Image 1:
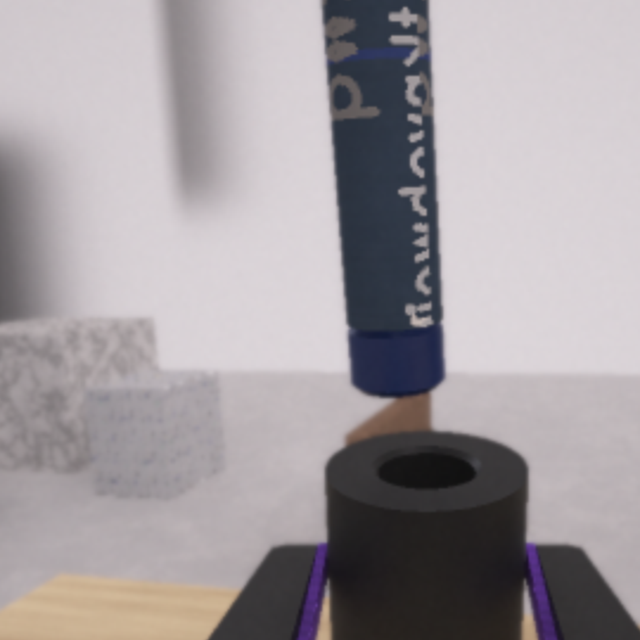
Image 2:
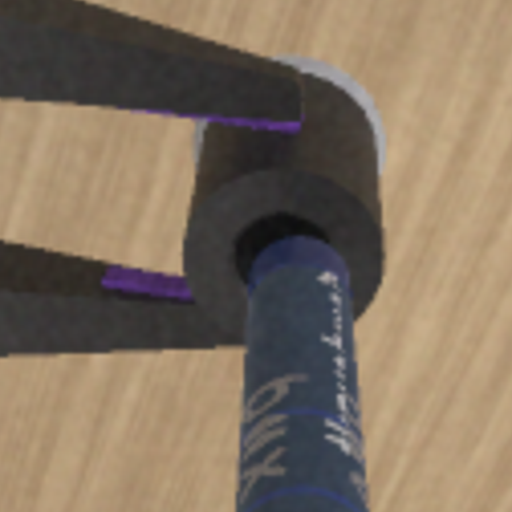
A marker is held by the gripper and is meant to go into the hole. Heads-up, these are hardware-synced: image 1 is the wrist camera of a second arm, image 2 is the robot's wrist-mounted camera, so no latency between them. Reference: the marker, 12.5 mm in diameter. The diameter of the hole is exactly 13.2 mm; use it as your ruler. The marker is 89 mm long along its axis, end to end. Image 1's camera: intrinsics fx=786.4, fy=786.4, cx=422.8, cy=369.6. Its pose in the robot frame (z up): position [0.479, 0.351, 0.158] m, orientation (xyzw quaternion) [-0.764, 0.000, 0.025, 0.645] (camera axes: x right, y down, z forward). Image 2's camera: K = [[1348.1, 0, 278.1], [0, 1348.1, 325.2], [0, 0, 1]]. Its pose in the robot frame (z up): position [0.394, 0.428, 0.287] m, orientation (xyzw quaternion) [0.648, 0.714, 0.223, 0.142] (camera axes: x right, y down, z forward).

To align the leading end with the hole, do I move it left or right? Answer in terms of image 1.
Right

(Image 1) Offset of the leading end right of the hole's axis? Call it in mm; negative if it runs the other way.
-4

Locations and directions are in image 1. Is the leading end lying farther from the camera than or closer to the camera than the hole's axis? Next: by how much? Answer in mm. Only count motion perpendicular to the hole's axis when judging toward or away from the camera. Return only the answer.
2 mm farther

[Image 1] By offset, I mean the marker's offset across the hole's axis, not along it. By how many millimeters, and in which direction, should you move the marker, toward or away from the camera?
2 mm toward the camera
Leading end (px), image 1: [398, 386]
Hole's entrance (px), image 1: [426, 466]
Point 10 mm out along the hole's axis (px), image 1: [426, 394]
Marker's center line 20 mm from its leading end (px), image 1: [389, 233]
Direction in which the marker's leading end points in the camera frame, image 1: [0.05, 0.96, 0.26]
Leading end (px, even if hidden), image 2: [299, 278]
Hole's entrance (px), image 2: [283, 261]
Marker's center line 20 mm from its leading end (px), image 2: [300, 359]
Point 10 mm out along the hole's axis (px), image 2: [281, 299]
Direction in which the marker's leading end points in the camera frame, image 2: [0.01, -0.49, 0.87]
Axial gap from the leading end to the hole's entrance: 11 mm
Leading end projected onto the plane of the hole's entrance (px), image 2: [300, 238]
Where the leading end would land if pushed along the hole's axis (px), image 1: [399, 460]
